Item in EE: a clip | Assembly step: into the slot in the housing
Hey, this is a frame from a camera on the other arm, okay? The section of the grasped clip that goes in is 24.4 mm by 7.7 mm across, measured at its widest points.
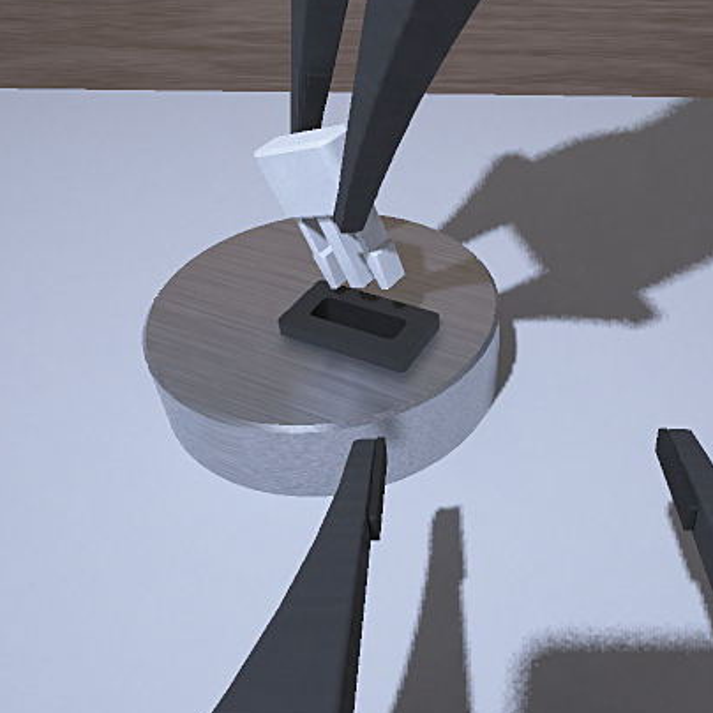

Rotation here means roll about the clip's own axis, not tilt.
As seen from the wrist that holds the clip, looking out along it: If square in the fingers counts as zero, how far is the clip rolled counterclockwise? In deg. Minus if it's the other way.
36
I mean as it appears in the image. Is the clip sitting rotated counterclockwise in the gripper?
yes
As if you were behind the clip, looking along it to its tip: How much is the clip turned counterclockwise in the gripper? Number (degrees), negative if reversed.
36
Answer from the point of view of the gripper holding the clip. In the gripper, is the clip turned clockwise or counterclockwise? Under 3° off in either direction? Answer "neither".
counterclockwise
